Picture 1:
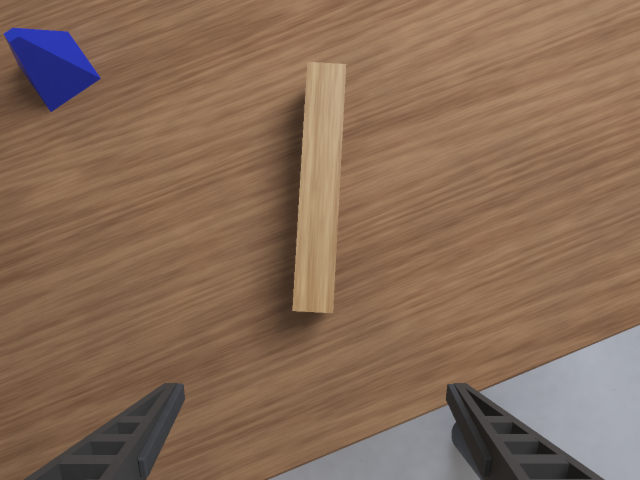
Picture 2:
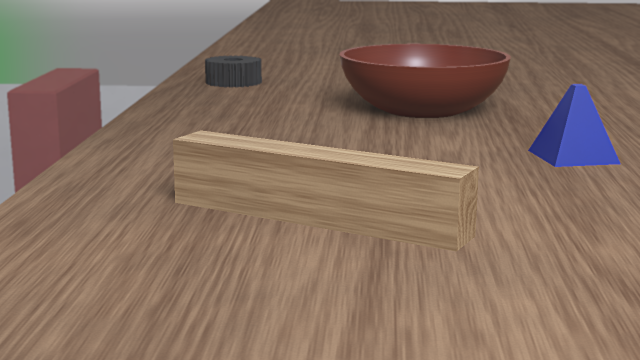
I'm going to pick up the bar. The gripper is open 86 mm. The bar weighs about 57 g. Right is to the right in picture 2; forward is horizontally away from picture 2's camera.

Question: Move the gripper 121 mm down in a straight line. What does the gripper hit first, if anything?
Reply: The table
